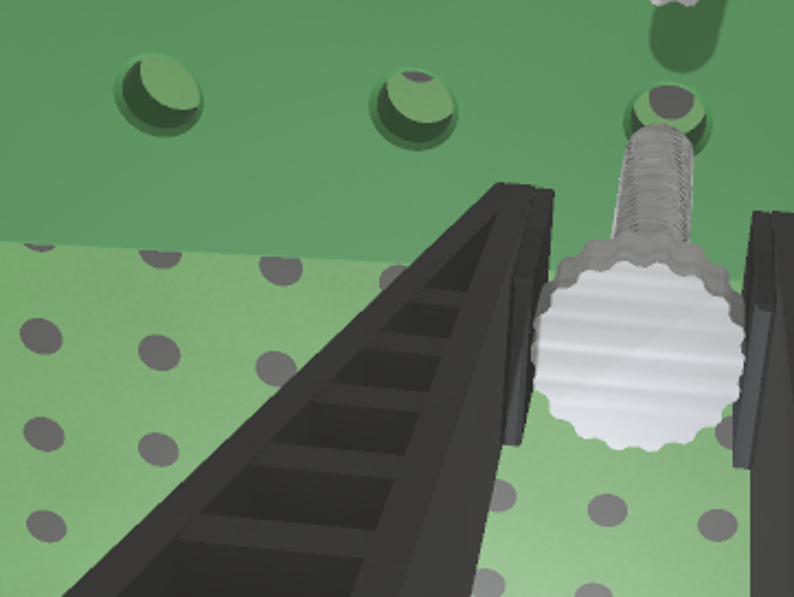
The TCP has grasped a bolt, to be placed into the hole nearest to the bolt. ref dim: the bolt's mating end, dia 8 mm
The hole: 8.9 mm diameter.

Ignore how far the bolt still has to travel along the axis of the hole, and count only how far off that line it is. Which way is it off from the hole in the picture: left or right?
Left
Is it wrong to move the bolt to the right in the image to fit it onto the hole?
No
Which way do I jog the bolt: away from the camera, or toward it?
toward
